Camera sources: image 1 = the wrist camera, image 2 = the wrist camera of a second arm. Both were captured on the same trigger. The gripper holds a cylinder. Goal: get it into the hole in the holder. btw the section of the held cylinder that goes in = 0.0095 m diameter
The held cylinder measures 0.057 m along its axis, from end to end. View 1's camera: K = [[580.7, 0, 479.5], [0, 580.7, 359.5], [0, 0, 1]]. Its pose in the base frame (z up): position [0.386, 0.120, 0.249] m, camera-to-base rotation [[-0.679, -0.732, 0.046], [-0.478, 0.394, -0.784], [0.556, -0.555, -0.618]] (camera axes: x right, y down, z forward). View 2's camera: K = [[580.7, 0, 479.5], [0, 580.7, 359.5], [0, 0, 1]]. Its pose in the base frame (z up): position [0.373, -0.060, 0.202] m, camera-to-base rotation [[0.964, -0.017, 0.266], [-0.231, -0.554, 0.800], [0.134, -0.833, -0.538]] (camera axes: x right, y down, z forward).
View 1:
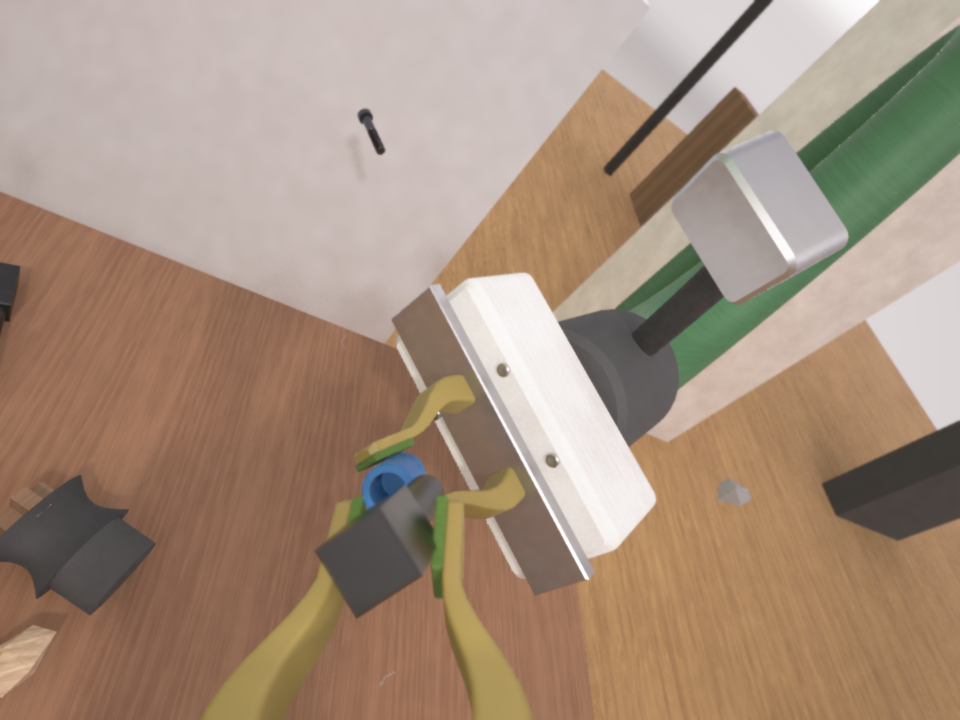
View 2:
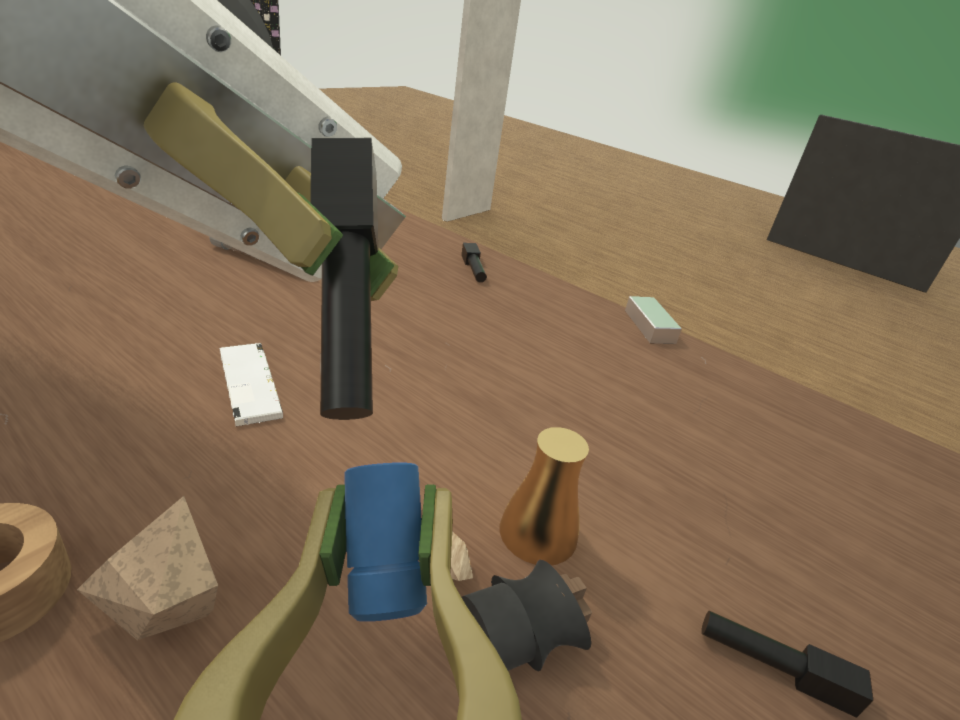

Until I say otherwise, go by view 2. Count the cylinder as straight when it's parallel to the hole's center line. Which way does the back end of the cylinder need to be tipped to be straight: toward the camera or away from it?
The back end needs to be tipped toward the camera.
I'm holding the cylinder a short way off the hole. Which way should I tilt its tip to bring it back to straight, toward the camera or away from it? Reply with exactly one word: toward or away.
away
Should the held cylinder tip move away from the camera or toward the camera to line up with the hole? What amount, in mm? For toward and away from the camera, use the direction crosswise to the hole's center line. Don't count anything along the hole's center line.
away, 9 mm
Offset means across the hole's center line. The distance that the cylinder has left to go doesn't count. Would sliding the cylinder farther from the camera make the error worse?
No
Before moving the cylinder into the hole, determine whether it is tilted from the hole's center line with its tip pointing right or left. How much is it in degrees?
left, 1 degree
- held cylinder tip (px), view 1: [425, 493]
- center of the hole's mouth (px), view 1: [388, 490]
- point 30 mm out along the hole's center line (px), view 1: [362, 516]
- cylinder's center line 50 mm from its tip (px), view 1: [378, 550]
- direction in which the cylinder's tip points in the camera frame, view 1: [0.06, 0.04, 1.00]
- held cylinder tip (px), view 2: [346, 413]
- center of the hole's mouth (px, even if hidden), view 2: [381, 467]
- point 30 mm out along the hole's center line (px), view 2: [374, 324]
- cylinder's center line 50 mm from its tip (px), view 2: [345, 183]
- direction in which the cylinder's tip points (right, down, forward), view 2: [0.08, 0.95, -0.32]
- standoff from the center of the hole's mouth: 9 mm
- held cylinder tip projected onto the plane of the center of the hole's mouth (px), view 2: [348, 463]
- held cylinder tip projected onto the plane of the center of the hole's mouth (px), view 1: [429, 487]
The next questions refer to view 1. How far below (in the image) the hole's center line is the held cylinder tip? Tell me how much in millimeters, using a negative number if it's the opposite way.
-1
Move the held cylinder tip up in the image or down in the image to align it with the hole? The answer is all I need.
down
